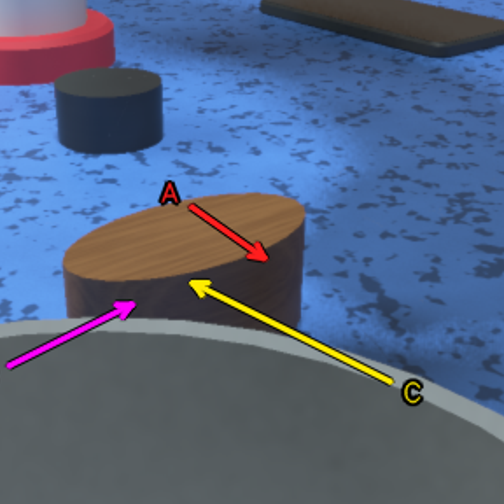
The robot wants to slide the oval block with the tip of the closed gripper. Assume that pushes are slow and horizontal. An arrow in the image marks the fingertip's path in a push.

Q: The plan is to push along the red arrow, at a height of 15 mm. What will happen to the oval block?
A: It slides, and turns clockwise by about 20° (seen from above).
